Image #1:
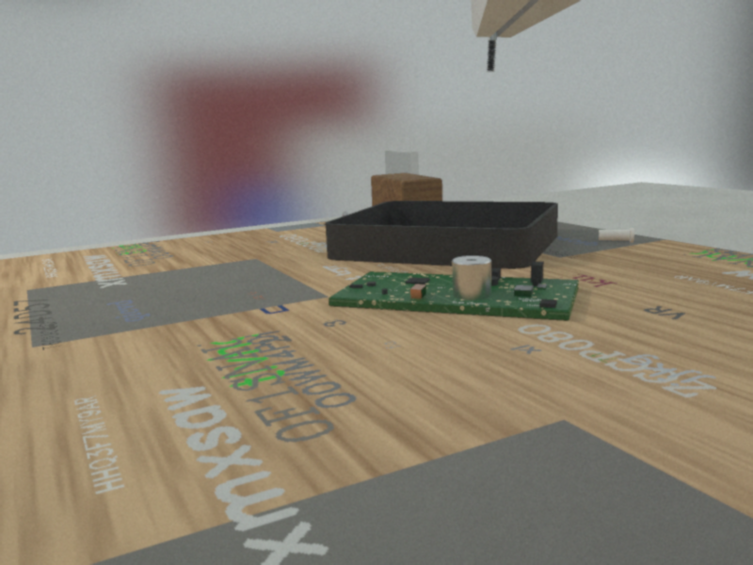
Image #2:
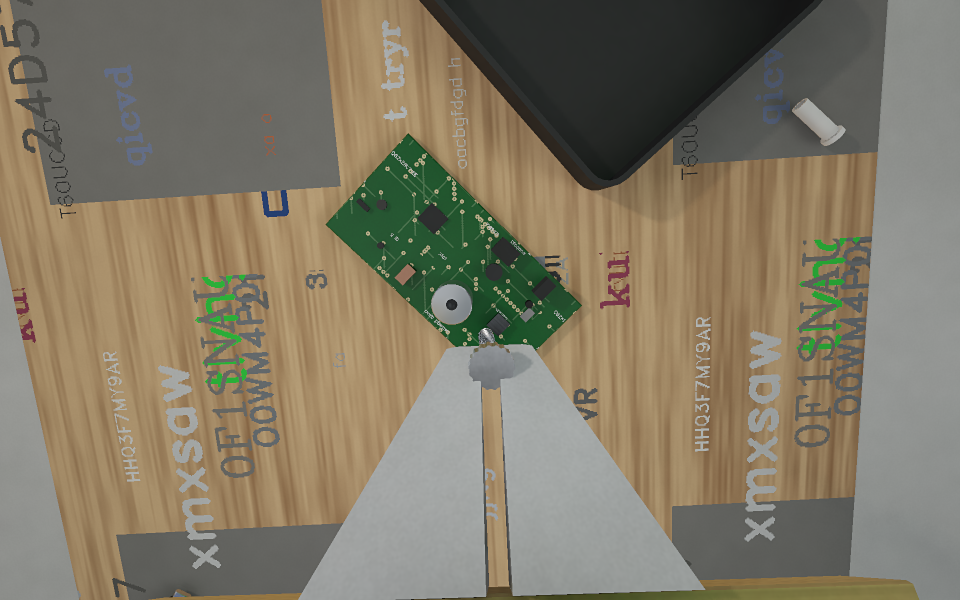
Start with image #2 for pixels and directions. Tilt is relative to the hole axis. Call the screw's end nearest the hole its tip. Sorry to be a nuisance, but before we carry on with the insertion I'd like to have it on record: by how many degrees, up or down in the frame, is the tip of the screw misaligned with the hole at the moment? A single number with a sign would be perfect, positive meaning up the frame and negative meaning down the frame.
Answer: +2°

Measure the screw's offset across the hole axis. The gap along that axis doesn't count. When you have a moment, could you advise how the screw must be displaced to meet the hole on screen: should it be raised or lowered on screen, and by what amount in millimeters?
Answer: Lowered, 6 mm

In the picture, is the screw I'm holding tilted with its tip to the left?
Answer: Yes

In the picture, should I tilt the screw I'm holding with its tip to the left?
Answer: No

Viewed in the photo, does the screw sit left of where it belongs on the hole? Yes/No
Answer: No
